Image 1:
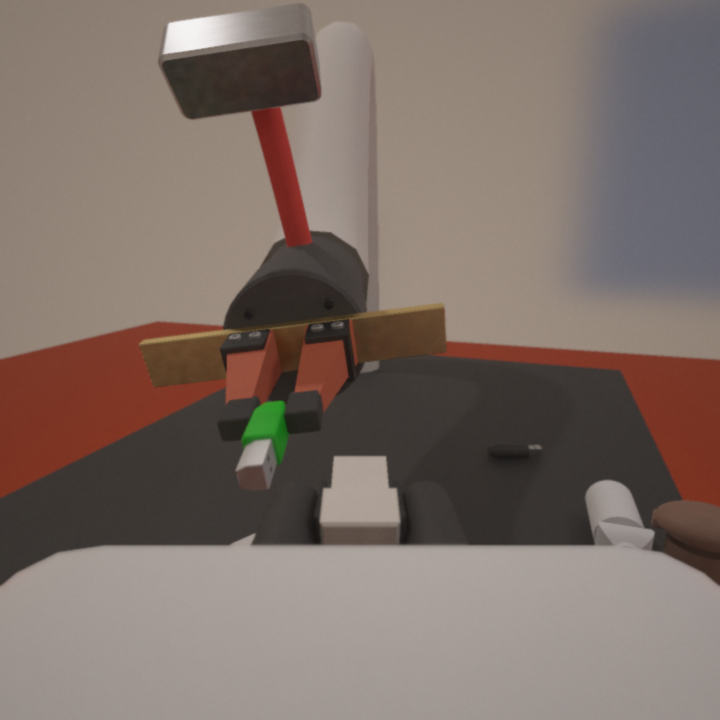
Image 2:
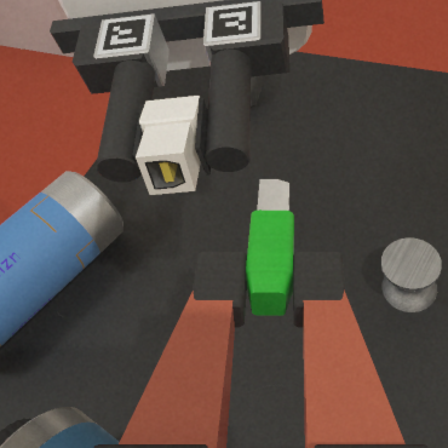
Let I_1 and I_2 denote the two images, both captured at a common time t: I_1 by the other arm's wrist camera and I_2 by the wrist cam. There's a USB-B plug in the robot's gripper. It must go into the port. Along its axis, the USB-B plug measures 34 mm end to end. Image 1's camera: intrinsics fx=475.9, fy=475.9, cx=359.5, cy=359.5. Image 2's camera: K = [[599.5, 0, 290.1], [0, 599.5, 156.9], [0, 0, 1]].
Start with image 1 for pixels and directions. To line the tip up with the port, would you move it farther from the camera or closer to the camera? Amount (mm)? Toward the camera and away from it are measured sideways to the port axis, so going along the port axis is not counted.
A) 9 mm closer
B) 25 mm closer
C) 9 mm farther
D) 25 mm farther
A
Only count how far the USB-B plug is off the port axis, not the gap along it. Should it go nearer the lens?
Yes
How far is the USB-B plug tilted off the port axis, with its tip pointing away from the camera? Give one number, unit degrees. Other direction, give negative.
-0.3
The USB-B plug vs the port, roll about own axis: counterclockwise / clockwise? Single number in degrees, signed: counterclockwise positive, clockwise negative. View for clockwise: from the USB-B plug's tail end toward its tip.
-7.3
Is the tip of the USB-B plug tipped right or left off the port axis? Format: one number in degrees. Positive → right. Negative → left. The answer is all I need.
-1.0
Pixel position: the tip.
(251, 478)
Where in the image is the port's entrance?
(360, 478)
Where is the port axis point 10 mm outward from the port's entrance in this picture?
(360, 454)
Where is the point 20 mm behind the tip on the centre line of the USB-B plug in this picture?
(266, 436)
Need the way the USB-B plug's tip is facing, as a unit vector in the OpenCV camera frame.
[-0.02, 0.39, -0.92]
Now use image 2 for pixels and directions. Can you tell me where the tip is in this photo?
(274, 190)
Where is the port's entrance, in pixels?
(166, 174)
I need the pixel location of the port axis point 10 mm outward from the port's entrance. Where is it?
(159, 201)
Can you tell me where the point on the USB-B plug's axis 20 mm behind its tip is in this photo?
(271, 251)
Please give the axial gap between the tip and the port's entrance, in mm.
5
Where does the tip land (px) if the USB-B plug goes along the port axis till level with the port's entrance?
(275, 176)
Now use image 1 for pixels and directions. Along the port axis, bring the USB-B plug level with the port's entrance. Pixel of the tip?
(247, 492)
